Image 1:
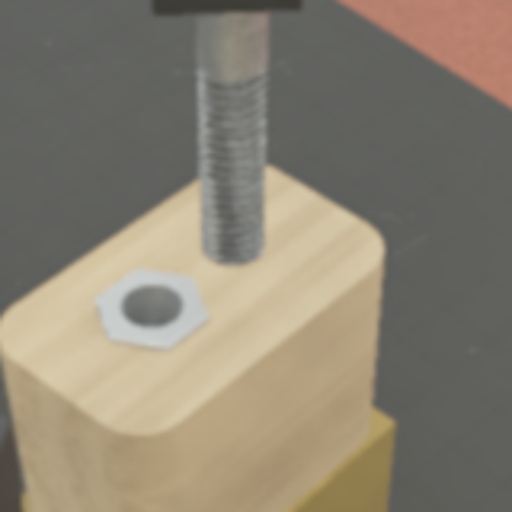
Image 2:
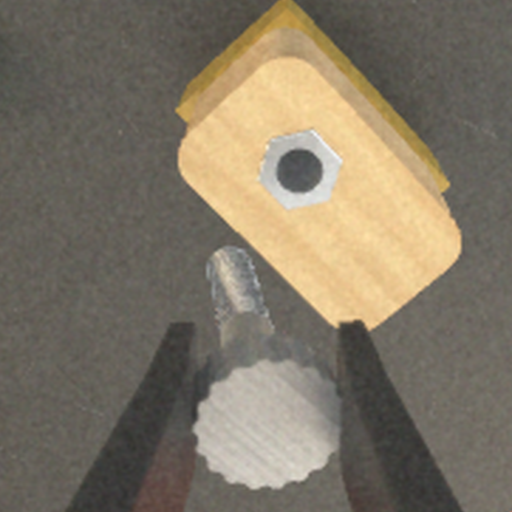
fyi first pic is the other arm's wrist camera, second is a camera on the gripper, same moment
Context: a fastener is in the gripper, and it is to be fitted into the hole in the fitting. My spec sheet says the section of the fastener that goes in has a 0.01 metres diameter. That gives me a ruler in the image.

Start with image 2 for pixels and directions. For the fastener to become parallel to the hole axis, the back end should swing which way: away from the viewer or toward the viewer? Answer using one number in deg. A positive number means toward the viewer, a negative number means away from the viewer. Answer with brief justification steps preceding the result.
If it were straight, the fastener would be seen about 23° from end-on
It's seen about 24° from end-on
Its back end leans 24 - 23 = 1° away from the viewer, so its tip points toward the viewer
Answer: 1
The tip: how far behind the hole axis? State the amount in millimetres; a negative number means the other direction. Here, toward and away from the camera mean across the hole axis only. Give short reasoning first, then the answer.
Image 2: tip at [228, 267], hole at [299, 171]
Image 1: tip at [232, 250], hole at [152, 306]
Let g be the gap along the axis, d the offset away from image 2's camera, and s the offset to the right in image 2
s ≈ -14.7 mm
In image 2 it looks 19.0 mm out along the axis: 0.29 g + 0.95 d + 0.11 s = 19.0
In image 1 it looks 7.6 mm out along the axis: 0.72 g - 0.04 d + 0.69 s = 7.6
Solving: g = 25.4 mm, d = 13.9 mm
Answer: 13.9
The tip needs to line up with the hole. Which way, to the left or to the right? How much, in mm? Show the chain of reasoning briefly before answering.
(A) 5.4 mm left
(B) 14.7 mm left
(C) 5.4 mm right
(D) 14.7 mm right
Tip at [228, 267], hole at [299, 171]
Gap along the axis ≈ 25.6 mm
Pushed straight in, it lands at [234, 225]
Its miss has a component of 63.5 px to the left
Scale that way ≈ 4.31 px/mm
Offset = 63.5 / 4.31 = 14.7 mm
Answer: D
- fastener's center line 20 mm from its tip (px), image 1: [232, 133]
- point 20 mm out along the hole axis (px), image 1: [144, 216]
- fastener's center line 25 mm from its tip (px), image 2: [242, 320]
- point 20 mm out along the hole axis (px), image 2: [301, 198]
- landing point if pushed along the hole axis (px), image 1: [235, 365]
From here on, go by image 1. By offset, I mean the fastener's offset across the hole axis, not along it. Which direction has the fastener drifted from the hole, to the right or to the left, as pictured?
It has drifted to the right.
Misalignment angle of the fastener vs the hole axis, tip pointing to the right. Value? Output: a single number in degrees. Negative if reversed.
-1
